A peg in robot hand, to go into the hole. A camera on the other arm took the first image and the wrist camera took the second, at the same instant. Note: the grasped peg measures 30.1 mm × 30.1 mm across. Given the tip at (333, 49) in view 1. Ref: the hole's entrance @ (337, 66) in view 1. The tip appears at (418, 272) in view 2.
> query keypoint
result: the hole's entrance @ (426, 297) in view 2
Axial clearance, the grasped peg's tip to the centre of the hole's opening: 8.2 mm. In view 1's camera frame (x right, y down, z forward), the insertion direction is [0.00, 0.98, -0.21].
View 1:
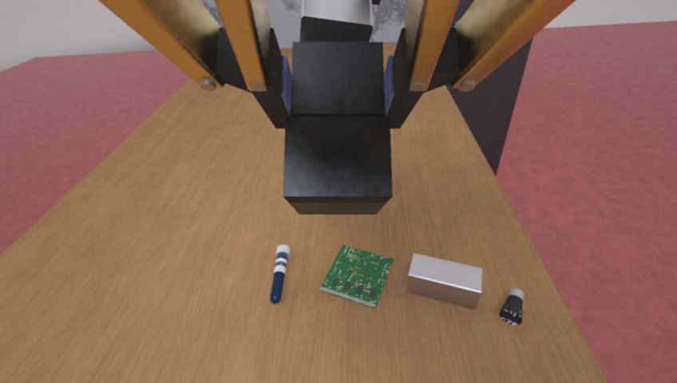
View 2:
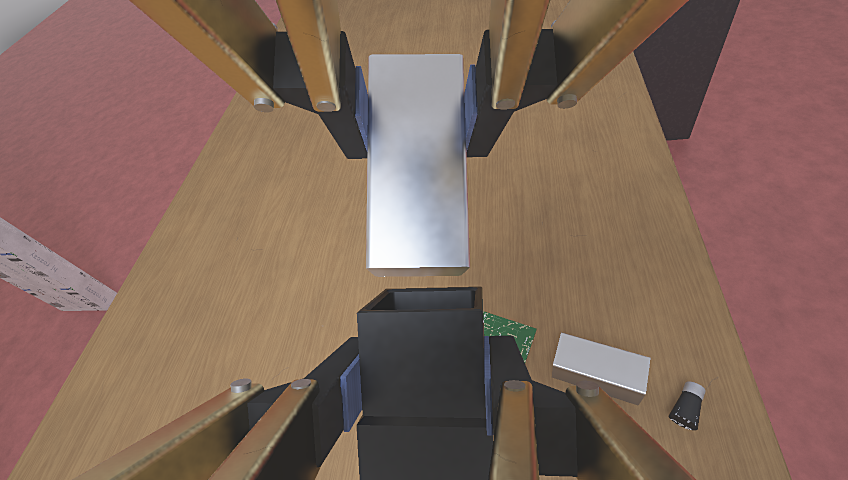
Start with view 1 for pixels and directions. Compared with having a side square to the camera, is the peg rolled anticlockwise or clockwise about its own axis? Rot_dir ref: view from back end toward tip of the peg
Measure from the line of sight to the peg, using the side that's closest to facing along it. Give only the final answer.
anticlockwise

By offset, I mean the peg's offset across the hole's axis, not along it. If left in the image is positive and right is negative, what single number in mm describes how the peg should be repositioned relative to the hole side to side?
-2 mm

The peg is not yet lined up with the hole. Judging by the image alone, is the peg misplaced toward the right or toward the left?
Toward the left

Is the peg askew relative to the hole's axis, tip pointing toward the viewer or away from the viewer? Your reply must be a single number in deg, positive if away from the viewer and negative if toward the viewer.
-14

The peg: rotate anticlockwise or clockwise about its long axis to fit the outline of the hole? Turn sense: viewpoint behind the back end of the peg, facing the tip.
clockwise

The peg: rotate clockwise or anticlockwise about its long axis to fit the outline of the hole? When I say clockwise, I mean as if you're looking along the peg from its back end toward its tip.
clockwise

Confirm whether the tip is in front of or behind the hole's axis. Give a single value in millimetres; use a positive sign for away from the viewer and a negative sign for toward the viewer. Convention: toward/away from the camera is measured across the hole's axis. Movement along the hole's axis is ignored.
0
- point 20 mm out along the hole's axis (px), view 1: (337, 26)
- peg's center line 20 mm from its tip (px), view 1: (333, 18)
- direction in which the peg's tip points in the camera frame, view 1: [0.00, 0.90, -0.43]
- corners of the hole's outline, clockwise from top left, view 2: (366, 309), (389, 289), (475, 287), (473, 307)
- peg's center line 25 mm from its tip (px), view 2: (417, 196)
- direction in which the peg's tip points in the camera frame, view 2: [0.01, 0.98, -0.19]
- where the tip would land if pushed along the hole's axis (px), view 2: (419, 297)
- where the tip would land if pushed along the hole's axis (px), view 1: (332, 66)
